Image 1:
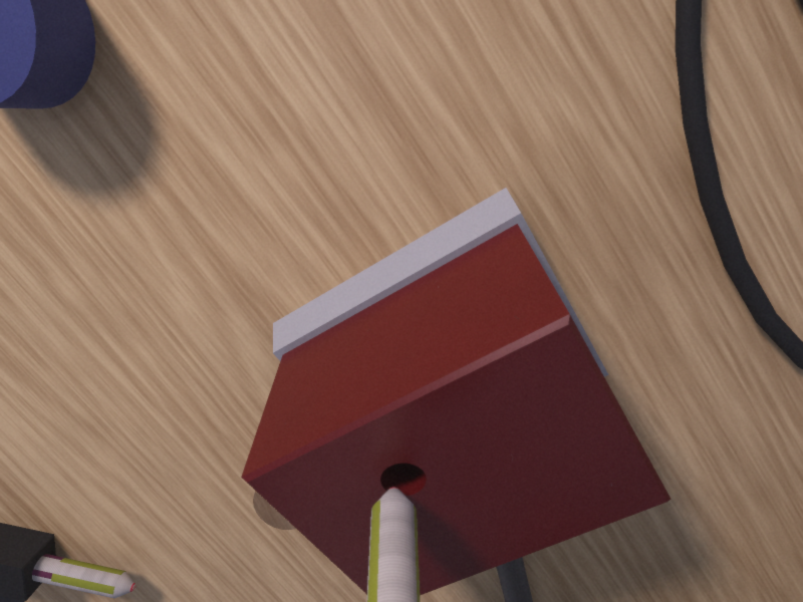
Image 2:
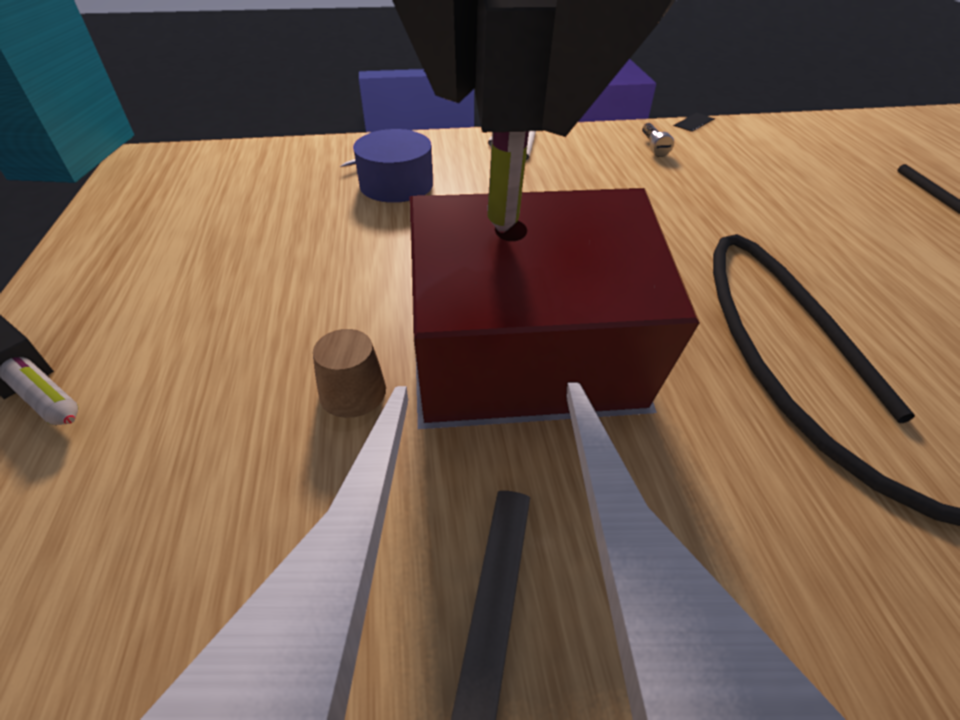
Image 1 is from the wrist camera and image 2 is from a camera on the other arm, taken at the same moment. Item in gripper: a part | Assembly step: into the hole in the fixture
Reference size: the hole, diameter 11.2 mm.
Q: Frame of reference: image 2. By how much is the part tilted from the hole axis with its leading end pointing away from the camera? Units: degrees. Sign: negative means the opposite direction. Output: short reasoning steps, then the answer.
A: Leading end at [502, 229]
50 mm back along its center line: [514, 81]
If it were straight, that would be at [514, 81]
The difference has a component of 0.5 px further from the camera
At about 2.05 px/mm, that's 0.5 / 2.05 = 0.2 mm
Its back end leans asin(0.2 / 50) = 0° that way
Answer: 0

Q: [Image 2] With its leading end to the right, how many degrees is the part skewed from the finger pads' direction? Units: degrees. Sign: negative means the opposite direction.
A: 0

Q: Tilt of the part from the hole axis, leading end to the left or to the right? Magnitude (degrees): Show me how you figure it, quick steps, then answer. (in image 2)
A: Leading end at [502, 229]
50 mm back along its center line: [514, 81]
If it were straight, that would be at [514, 81]
The difference has a component of 0.6 px to the right
At about 3.87 px/mm, that's 0.6 / 3.87 = 0.2 mm
Its back end leans asin(0.2 / 50) = 0° that way
Answer: 0°

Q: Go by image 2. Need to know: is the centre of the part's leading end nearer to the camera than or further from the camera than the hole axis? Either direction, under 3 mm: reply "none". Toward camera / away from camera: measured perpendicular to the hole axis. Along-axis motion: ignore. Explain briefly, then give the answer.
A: Image 2: leading end at [502, 229], hole at [511, 230]
Image 1: leading end at [394, 491], hole at [403, 479]
Let g be the gap along the axis, d the offset away from image 2's camera, and s the offset to the right in image 2
s ≈ -3.1 mm
In image 2 it looks -0.1 mm out along the axis: 0.74 g + 0.67 d + 0.01 s = -0.1
In image 1 it looks 2.6 mm out along the axis: 0.74 g - 0.63 d - 0.24 s = 2.6
Solving: g = 1.2 mm, d = -1.5 mm
Answer: none

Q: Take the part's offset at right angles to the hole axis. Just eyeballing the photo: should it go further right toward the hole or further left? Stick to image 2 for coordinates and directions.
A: It should go further right.

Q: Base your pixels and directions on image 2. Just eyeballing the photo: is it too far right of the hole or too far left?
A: It's too far left.

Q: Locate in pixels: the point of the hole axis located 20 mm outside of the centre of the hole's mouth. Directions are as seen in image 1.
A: [404, 554]

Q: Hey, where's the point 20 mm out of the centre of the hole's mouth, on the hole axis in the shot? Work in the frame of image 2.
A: [516, 180]

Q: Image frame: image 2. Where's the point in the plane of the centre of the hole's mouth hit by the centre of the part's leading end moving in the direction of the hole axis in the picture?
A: [501, 232]

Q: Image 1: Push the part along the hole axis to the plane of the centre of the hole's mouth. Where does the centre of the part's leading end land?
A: [394, 487]

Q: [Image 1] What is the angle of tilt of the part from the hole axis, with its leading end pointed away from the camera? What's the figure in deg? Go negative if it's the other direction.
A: 0
